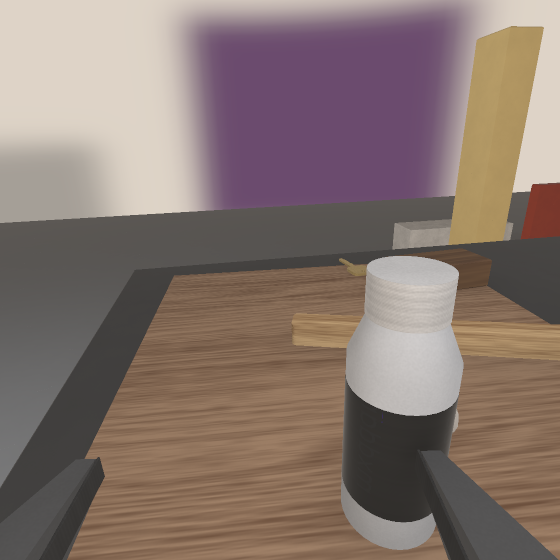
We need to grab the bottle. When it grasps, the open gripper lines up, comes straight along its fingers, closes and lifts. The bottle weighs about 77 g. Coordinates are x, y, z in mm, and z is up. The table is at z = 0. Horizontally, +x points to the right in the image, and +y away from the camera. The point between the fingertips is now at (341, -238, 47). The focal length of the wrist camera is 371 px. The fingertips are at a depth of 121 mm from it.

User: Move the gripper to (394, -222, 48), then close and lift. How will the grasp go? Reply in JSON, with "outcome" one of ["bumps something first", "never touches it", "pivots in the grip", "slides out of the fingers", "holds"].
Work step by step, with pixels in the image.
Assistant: Open fingertips: (264, 424) and (546, 417)
Their height above the table: 48 mm
Way in: clear.
The fingers overlap it by 14 mm from their tips.
Width at the pads: 36 mm
Once gripped, the pads press on it about 15° from head-on.
Weight: about 77 g
Center of mass: (396, 412)
The pads can hold that.
Answer: {"outcome": "holds"}

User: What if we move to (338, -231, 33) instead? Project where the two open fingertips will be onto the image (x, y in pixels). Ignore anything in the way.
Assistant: (110, 480) and (395, 473)

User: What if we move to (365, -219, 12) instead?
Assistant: (197, 490) and (448, 485)

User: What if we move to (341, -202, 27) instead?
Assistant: (149, 432) and (382, 426)
